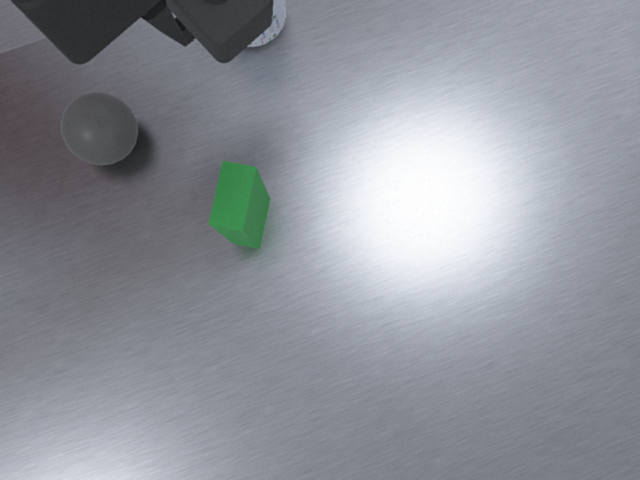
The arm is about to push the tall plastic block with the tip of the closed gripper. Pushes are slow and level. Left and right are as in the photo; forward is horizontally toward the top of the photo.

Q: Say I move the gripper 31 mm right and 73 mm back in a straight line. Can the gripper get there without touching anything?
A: Yes.
